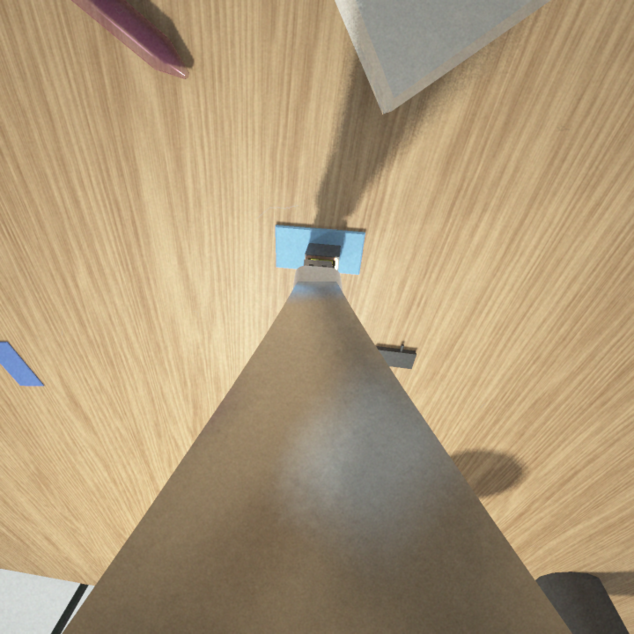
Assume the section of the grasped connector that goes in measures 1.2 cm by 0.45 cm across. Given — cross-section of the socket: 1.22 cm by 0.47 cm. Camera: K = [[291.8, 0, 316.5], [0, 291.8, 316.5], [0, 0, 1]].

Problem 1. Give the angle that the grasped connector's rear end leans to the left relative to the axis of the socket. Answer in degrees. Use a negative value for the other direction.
-6.0
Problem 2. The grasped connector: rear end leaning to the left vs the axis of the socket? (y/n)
no
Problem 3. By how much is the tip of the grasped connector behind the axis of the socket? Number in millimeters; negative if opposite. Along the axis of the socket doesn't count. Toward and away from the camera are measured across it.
0
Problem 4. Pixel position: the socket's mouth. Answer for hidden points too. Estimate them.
[321, 263]
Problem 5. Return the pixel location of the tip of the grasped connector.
[317, 264]
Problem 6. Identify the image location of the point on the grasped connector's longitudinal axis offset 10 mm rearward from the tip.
[317, 275]
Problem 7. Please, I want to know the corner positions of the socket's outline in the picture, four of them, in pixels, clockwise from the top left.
[307, 257], [335, 260], [334, 270], [307, 267]
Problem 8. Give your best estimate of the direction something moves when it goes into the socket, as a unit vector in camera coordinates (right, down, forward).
[0.10, -0.55, 0.83]
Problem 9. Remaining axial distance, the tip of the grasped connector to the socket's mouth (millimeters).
3 mm
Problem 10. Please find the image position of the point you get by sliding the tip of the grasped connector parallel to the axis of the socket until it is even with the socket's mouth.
[318, 262]
